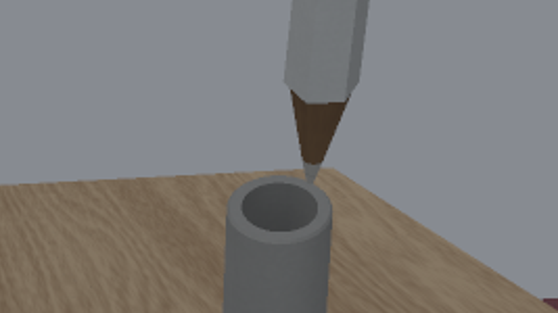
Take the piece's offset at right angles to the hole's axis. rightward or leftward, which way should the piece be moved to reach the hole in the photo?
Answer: leftward
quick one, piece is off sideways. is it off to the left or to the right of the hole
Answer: to the right
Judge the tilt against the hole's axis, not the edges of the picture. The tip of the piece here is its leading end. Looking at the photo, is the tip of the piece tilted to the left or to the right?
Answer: To the left.
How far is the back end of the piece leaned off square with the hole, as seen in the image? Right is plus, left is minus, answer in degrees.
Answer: 2.6°
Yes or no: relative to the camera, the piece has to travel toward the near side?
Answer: No
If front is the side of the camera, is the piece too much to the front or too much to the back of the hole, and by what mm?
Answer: Too much to the front, 2.3 mm.
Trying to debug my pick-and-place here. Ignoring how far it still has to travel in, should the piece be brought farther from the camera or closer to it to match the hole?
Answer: Farther
